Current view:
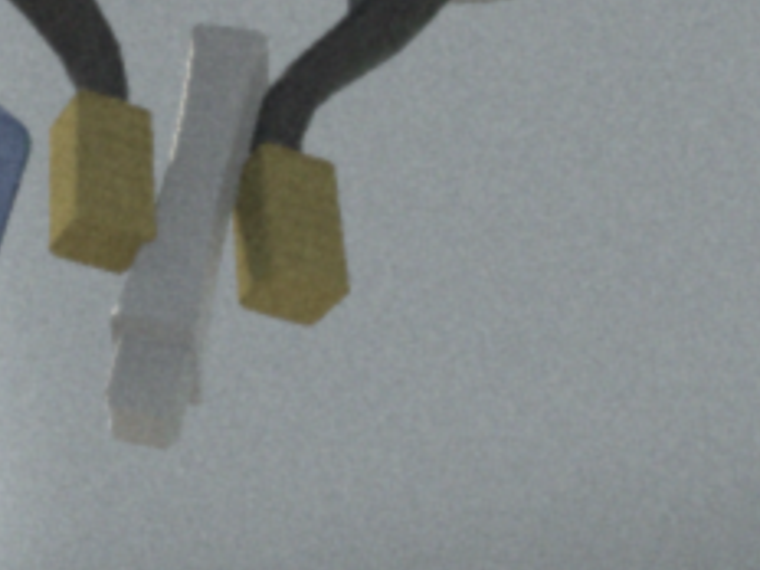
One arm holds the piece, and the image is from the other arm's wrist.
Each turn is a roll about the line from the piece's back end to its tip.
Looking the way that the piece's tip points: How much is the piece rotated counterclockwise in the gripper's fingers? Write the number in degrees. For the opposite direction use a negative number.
-30
